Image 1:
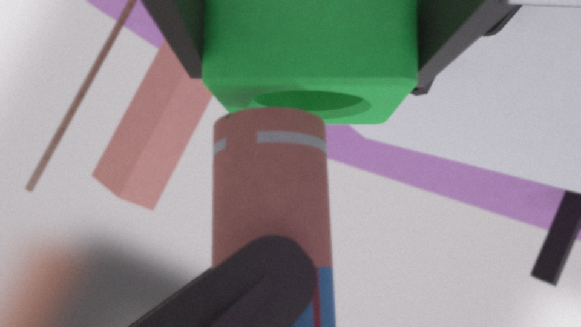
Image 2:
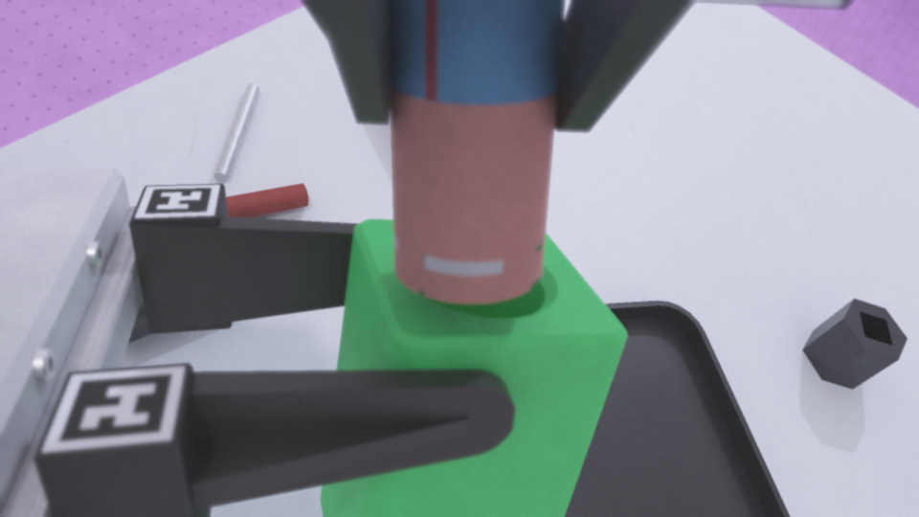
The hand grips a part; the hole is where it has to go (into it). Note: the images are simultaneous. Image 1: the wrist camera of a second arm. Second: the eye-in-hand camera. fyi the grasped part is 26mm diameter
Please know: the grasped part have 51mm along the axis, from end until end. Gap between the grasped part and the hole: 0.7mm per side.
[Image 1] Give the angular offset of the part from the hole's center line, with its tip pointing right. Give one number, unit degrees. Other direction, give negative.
-3

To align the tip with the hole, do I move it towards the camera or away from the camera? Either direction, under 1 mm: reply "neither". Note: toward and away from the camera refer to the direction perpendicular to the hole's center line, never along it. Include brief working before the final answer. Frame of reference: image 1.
Image 1: tip at (269, 126), hole at (307, 107)
Image 2: tip at (468, 267), hole at (478, 272)
Let g be the gap along the axis, d the offset away from image 1's camera, and s the offset to the right in image 1
s ≈ -8.9 mm
In image 1 it looks 4.6 mm out along the axis: 0.97 g + 0.22 d + 0.01 s = 4.6
In image 2 it looks -1.9 mm across the axis (right is positive): 0.94 d - 0.35 s = -1.9
Solving: g = 6.0 mm, d = -5.3 mm
Answer: Away

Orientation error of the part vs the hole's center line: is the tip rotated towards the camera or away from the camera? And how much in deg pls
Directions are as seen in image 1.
Away, 9°
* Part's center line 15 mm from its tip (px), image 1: (271, 189)
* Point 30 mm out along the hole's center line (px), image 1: (305, 229)
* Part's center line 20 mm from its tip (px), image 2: (471, 159)
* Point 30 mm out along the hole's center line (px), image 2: (511, 123)
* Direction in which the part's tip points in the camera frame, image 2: [-0.03, 0.89, 0.46]
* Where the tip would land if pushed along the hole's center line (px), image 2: (462, 296)
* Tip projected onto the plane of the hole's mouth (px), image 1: (270, 101)
